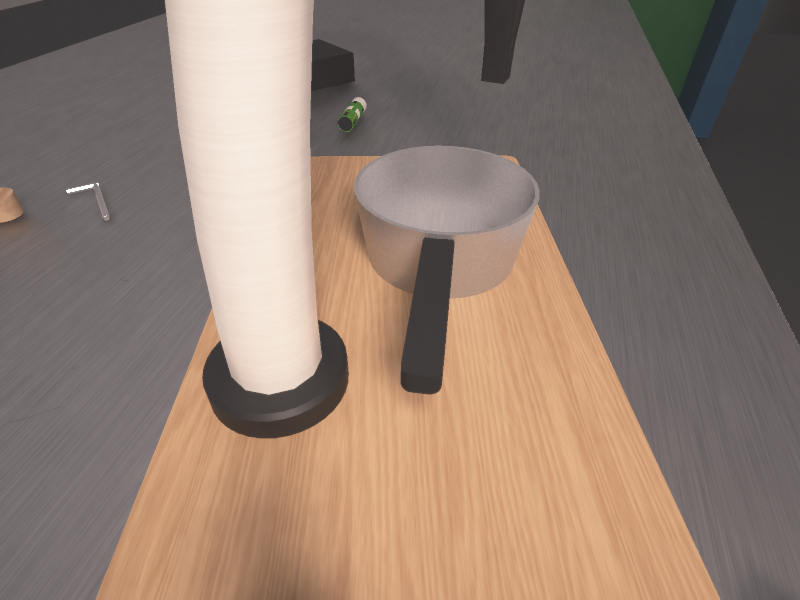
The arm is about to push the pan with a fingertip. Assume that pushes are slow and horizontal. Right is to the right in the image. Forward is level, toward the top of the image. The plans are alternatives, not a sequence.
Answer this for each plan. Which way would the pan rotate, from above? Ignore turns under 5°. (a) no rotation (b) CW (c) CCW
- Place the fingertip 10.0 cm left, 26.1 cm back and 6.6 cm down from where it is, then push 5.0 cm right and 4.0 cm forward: c
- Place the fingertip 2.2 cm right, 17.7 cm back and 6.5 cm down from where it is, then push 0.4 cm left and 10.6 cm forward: c
